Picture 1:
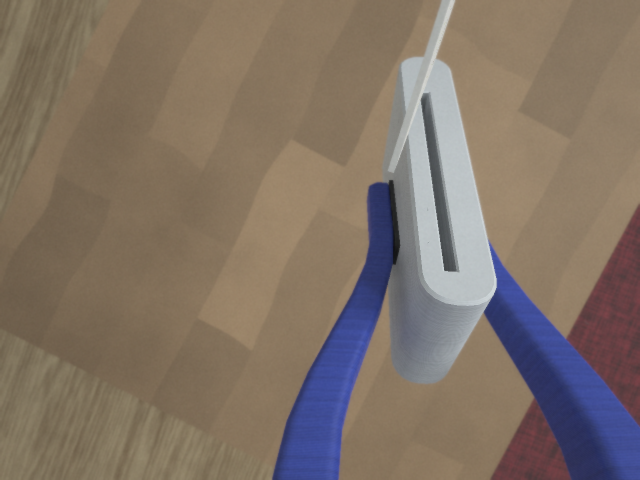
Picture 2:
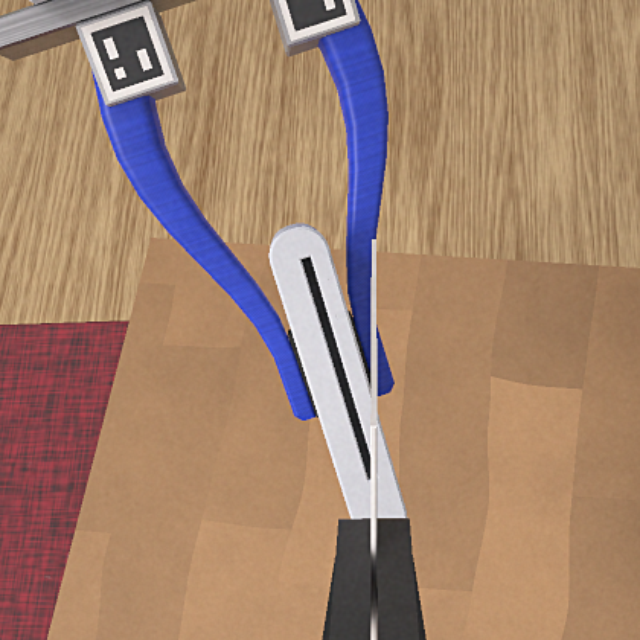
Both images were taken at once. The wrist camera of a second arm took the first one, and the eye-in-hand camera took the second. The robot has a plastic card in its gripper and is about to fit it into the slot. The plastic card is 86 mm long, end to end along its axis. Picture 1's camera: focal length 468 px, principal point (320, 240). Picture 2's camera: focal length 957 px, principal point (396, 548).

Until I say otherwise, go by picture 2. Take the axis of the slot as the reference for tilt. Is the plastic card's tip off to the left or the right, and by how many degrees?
The right, 5°
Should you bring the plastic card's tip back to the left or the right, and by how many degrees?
The left, 5°
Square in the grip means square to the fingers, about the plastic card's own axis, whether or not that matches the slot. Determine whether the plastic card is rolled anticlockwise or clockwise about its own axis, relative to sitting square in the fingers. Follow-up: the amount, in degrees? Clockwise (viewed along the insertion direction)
0 degrees
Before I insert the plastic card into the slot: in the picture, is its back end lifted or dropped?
Dropped
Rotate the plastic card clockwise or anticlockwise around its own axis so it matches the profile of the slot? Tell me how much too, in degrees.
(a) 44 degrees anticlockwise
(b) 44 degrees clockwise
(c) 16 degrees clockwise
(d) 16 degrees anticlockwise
d
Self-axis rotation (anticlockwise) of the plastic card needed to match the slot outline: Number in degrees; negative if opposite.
16
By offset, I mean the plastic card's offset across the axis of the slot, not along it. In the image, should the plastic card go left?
Yes
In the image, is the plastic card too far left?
No
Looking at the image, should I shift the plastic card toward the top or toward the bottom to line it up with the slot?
Shift it toward the bottom of the image.
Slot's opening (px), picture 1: (435, 165)
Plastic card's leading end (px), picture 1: (416, 104)
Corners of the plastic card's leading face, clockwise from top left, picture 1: (429, 64), (433, 65), (395, 169), (389, 167)
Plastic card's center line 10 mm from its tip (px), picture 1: (434, 50)
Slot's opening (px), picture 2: (340, 373)
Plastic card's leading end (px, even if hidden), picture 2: (373, 362)
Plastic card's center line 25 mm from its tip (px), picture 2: (374, 411)
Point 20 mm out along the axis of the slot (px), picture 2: (345, 388)
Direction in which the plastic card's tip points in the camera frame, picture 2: [-0.02, -0.56, 0.83]
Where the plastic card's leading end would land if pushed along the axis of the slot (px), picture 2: (367, 350)
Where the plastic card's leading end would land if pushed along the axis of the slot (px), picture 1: (401, 175)
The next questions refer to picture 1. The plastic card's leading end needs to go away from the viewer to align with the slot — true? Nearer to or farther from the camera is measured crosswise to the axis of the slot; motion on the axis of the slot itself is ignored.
Yes
